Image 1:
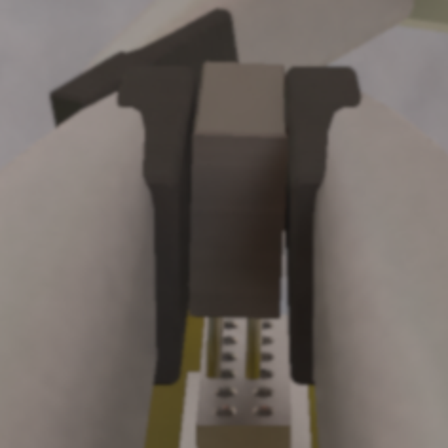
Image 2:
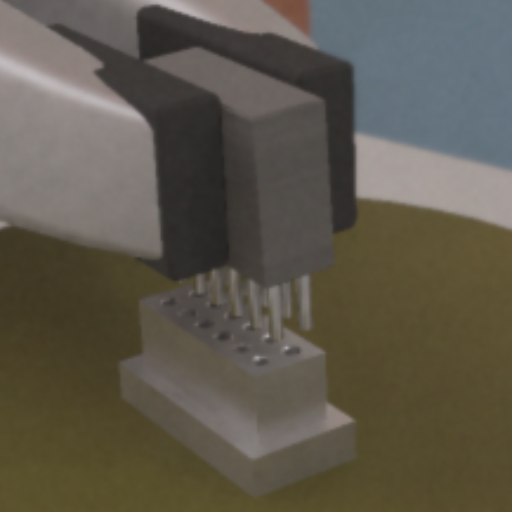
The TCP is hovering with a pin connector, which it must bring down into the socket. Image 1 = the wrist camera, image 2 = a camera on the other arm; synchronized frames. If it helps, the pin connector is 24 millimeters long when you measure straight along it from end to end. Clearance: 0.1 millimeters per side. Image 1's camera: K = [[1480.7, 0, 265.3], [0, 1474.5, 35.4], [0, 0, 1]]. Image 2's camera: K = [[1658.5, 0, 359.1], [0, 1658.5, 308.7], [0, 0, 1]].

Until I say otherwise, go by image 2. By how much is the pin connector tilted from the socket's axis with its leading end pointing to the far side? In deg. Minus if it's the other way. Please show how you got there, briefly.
If it were straight, the pin connector would be seen about 65° from end-on
It's seen about 64° from end-on
Its top leans 65 - 64 = 1° to the near side, so its leading end points to the far side
=> 1
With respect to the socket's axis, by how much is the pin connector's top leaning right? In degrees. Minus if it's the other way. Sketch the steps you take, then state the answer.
Leading end at [242, 302]
20 mm back along its center line: [226, 117]
If it were straight, that would be at [233, 115]
The difference has a component of 6.3 px left
At about 10.38 px/mm, that's 6.3 / 10.38 = 0.6 mm
Its top leans asin(0.6 / 20) = 2° that way, so its leading end points right
=> -2
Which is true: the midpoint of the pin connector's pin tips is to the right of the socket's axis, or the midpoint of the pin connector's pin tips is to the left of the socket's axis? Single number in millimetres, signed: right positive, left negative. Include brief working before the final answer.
Leading end at [242, 302], socket at [228, 325]
Gap along the axis ≈ 2.8 mm
Pushed straight in, it lands at [244, 326]
Its miss has a component of 15.1 px right
Scale that way ≈ 9.76 px/mm
Offset = 15.1 / 9.76 = 1.5 mm
=> 1.5
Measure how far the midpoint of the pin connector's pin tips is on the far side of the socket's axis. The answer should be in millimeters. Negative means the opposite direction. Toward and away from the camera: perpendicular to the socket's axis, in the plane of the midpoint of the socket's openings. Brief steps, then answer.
Image 2: leading end at [242, 302], socket at [228, 325]
Image 1: leading end at [234, 332], socket at [245, 365]
Let g be the gap along the axis, d the offset away from image 2's camera, and s the offset to the right in image 2
s ≈ 1.5 mm
In image 2 it looks 2.2 mm out along the axis: 0.9 g + 0.44 d = 2.2
In image 1 it looks 3.1 mm out along the axis: 0.89 g - 0.38 d + 0.24 s = 3.1
Solving: g = 2.8 mm, d = -0.7 mm
=> -0.7
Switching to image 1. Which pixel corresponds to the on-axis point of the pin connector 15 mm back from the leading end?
[239, 184]
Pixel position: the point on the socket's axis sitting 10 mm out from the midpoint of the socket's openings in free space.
[245, 267]
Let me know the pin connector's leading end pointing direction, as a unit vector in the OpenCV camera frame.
[-0.04, 0.97, 0.25]
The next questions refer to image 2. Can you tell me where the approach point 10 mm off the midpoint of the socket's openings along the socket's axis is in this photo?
[223, 235]
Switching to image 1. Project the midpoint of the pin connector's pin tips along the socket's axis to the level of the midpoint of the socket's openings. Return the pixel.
[234, 359]
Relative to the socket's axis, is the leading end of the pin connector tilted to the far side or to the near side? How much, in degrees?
0°
